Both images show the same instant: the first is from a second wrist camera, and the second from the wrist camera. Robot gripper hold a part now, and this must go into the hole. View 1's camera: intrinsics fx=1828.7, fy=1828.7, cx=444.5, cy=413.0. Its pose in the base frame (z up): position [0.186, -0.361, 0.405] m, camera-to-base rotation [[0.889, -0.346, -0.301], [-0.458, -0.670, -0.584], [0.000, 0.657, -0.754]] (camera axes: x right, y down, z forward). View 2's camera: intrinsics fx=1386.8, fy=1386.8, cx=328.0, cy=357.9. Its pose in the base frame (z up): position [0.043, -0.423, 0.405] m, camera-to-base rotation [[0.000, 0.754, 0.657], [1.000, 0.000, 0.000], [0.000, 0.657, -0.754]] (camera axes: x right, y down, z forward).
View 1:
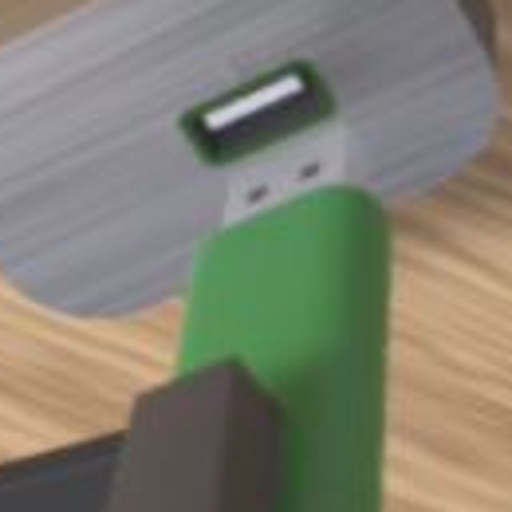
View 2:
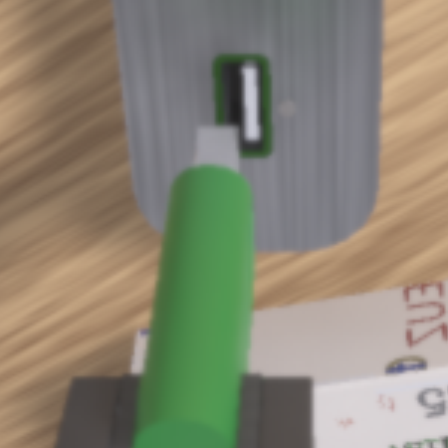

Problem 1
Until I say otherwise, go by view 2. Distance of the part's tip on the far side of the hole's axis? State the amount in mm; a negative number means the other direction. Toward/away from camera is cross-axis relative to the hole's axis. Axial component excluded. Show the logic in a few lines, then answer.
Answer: View 2: tip at (220, 169), hole at (243, 107)
View 1: tip at (300, 166), hole at (257, 114)
Let g be the gap along the axis, d the offset away from view 2's camera, and s the offset to the right in view 2
s ≈ -2.0 mm
In view 2 it looks 7.4 mm out along the axis: 0.51 g + 0.86 d + 0.01 s = 7.4
In view 1 it looks 3.9 mm out along the axis: 0.53 g - 0.43 d - 0.73 s = 3.9
Solving: g = 7.8 mm, d = 4.0 mm
Answer: 4.0
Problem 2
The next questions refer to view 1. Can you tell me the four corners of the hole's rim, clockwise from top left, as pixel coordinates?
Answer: (186, 120), (302, 66), (328, 108), (214, 160)
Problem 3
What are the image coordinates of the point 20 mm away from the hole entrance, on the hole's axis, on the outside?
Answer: (238, 241)
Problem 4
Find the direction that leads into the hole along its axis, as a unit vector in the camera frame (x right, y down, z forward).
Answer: [0.00, -0.66, 0.75]
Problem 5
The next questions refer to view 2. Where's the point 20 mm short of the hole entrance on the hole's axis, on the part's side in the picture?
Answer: (234, 203)
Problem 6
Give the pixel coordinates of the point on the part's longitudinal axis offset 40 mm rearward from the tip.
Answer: (195, 401)
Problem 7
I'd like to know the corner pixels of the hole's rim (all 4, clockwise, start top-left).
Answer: (220, 61), (261, 61), (265, 151), (225, 151)
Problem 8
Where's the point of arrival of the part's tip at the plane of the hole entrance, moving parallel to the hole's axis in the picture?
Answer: (223, 134)
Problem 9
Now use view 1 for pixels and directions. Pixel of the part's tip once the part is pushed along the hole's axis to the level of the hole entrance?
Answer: (305, 119)
